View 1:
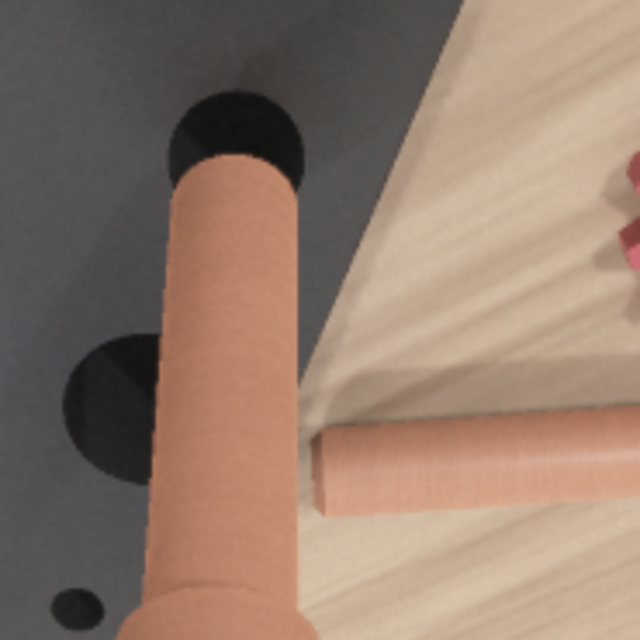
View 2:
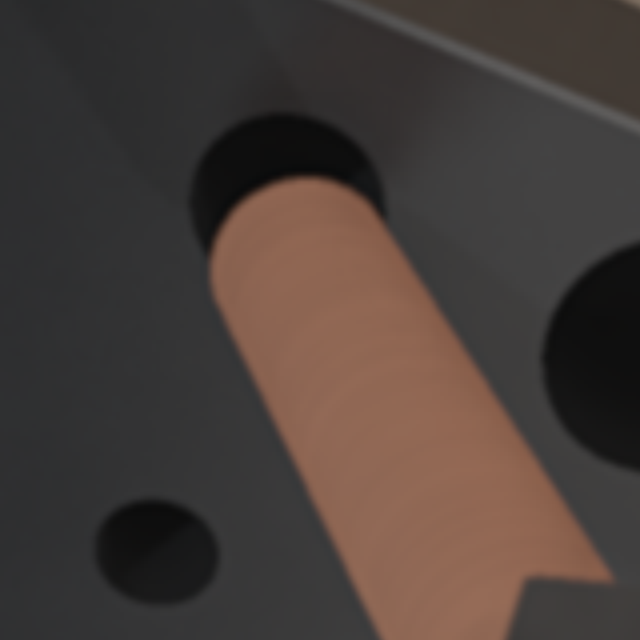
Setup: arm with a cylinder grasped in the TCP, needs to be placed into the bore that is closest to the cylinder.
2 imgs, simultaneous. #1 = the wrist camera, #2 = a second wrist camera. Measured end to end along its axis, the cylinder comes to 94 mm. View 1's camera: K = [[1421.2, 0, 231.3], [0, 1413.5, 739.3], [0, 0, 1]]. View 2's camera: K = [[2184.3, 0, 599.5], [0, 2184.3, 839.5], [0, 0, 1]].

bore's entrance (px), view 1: (236, 162)
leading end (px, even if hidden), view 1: (234, 200)
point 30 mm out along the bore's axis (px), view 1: (235, 252)
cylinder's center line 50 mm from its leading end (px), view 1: (224, 480)
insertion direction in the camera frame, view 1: [0.01, -0.67, 0.74]
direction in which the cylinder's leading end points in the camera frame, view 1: [0.02, -0.84, 0.54]
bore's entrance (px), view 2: (288, 209)
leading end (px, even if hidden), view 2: (296, 258)
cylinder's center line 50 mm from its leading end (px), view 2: (453, 535)
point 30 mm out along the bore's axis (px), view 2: (278, 345)
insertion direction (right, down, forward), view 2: [-0.08, -0.61, 0.78]
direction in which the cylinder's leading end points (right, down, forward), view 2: [-0.34, -0.61, 0.72]
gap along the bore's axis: 11.1 mm
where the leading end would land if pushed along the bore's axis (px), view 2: (299, 211)
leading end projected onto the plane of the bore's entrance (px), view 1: (235, 169)
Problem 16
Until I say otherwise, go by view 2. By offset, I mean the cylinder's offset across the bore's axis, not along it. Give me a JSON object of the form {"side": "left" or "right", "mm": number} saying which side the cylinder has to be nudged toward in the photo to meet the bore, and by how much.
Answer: {"side": "left", "mm": 1.1}
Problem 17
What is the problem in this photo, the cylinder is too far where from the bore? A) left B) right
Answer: B
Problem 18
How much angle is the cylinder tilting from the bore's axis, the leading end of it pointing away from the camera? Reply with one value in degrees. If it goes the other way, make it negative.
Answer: 0
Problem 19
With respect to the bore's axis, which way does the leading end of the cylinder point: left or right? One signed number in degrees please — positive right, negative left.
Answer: -15
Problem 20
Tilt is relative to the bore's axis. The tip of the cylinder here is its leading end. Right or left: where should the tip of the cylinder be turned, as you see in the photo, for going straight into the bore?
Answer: right
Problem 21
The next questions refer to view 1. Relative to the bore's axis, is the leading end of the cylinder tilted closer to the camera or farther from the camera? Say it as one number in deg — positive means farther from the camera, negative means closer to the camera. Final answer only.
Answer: -15
